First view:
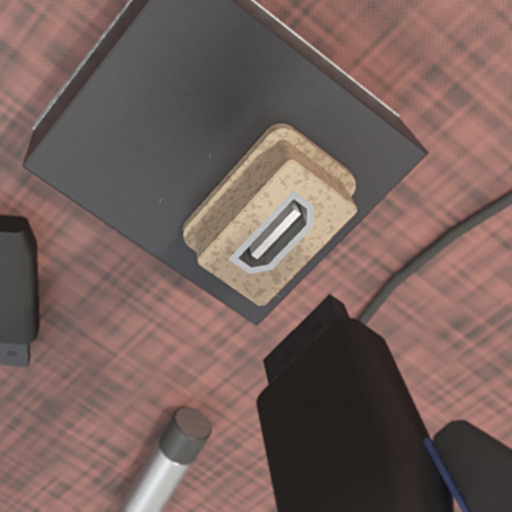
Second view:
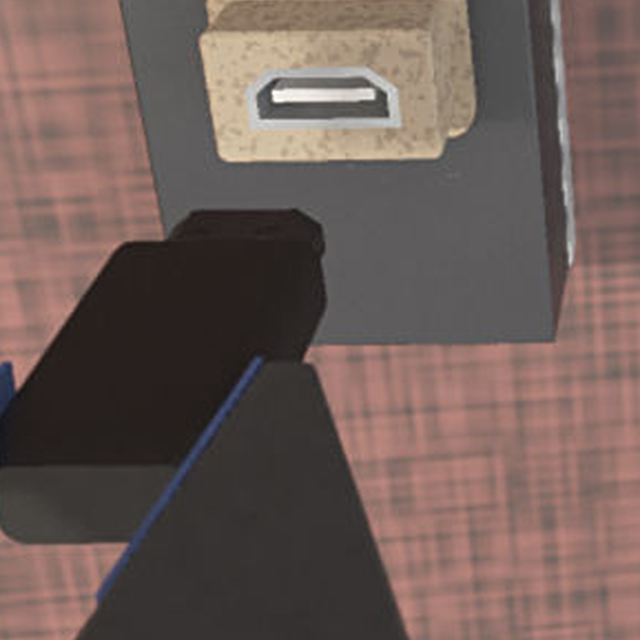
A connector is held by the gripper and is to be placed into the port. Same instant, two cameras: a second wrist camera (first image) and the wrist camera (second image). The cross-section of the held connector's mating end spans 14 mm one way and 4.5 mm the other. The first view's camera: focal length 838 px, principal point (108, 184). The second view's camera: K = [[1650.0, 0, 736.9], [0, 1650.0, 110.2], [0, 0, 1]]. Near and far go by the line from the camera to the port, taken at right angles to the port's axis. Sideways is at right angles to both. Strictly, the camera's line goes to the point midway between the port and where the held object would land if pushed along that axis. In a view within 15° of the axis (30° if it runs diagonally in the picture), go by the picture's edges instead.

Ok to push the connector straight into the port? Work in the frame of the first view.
Yes. It's lined up and straight, so guide it straight in.
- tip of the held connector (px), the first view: (307, 334)
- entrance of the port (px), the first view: (276, 236)
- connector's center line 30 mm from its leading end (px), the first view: (357, 491)
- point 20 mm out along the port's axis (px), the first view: (295, 298)
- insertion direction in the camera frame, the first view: [0.03, -0.41, 0.91]
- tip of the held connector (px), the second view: (249, 228)
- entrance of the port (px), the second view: (321, 98)
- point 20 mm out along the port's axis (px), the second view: (274, 182)
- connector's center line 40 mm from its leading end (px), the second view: (96, 503)
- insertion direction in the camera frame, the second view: [0.01, -0.43, 0.90]
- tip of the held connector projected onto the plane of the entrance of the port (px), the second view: (322, 97)
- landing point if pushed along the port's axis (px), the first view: (276, 237)
